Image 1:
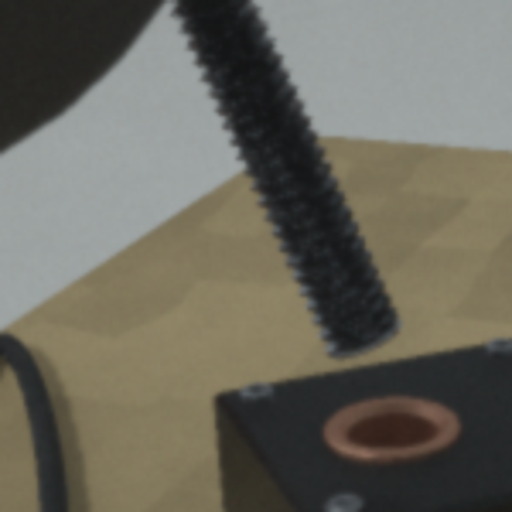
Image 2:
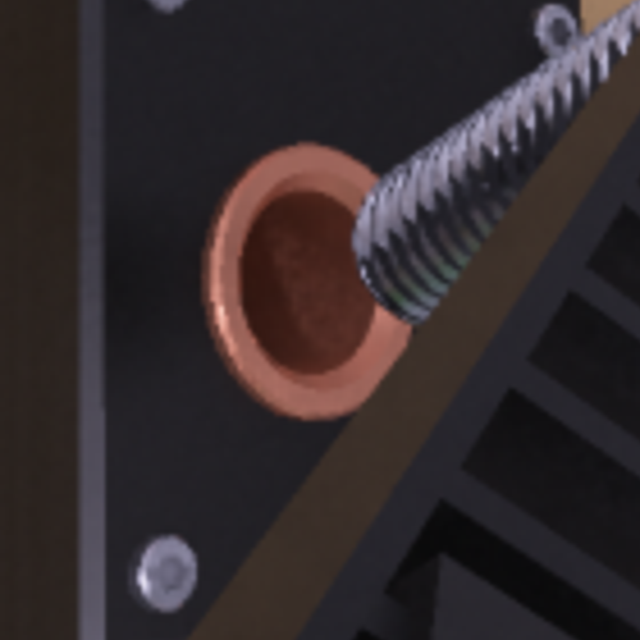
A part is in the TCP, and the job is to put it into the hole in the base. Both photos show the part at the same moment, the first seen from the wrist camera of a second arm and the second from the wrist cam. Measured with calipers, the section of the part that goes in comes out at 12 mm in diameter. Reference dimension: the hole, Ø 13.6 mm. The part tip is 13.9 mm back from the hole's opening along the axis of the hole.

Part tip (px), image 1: (366, 341)
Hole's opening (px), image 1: (392, 425)
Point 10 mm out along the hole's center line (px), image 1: (389, 363)
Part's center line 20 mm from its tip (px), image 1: (309, 216)
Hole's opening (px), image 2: (321, 279)
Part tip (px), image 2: (426, 251)
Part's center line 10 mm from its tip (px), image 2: (493, 207)
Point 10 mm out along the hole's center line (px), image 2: (420, 265)
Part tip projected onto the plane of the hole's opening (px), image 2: (288, 271)
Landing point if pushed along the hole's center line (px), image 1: (370, 428)
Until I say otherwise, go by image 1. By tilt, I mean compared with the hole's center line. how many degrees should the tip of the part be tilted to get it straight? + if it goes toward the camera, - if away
-4°
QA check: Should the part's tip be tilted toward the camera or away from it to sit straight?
The tip should be tilted 4° away from the camera.
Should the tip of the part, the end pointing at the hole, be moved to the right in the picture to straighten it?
No
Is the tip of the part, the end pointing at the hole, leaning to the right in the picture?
Yes
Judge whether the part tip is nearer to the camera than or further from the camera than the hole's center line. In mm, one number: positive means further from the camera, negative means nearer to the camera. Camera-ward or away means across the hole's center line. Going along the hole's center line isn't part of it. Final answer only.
-1
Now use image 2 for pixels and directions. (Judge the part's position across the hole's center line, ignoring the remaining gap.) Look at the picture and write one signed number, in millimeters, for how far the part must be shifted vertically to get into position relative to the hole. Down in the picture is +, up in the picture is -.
+1 mm
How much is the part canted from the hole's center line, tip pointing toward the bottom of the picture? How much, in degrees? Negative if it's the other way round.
13
